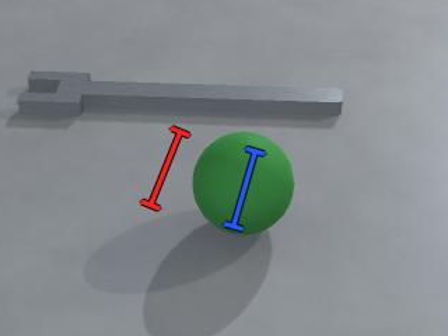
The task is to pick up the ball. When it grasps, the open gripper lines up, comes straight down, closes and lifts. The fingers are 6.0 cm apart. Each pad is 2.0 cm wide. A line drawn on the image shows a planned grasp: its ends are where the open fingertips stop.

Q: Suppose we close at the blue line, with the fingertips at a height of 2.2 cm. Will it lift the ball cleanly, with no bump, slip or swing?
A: Yes.
